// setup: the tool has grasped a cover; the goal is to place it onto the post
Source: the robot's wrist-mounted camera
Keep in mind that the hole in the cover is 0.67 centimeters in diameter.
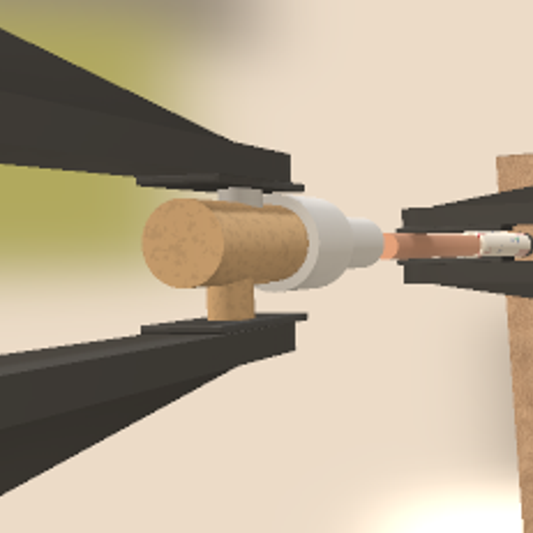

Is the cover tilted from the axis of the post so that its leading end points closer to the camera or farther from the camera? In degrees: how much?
0 degrees
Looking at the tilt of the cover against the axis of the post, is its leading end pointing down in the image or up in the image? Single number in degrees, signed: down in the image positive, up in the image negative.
0
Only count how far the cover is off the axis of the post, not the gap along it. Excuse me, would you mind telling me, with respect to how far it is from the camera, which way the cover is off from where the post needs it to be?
Too near the camera
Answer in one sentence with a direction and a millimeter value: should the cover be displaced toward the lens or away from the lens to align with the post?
It should be displaced 4 mm away from the lens.
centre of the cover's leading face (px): (361, 242)
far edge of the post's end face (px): (372, 246)
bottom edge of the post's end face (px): (385, 260)
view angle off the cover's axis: 24 degrees
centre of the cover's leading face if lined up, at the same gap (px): (343, 246)
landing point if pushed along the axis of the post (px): (401, 242)
